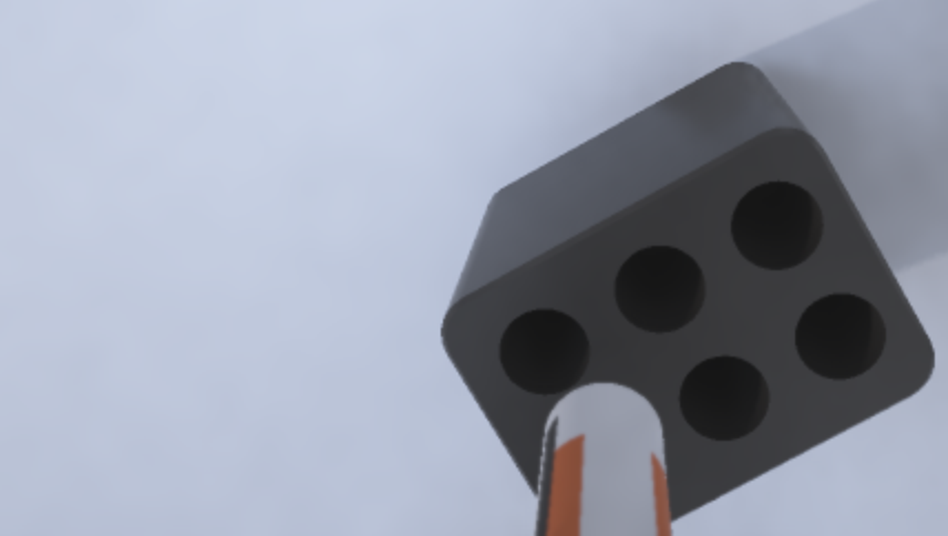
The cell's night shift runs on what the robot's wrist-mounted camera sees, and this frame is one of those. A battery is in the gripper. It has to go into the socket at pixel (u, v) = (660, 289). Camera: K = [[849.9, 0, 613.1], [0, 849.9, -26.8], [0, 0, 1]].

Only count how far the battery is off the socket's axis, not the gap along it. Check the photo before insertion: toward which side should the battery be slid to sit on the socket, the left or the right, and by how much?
The right, 9 mm

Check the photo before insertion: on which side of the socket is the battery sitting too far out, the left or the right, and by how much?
The left, 9 mm

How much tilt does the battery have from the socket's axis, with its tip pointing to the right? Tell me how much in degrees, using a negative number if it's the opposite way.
0

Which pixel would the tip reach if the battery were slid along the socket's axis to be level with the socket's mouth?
(606, 282)

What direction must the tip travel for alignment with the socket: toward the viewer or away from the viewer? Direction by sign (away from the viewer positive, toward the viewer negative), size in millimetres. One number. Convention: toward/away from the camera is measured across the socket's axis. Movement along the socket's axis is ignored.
2

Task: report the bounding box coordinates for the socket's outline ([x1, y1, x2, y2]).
[614, 245, 705, 332]

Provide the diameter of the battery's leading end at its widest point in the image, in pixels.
117 px

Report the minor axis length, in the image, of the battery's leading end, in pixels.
109 px

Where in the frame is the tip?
(603, 436)

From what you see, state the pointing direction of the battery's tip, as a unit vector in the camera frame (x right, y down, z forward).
[-0.01, -0.11, 0.99]

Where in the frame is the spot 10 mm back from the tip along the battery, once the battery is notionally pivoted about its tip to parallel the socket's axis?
(602, 495)
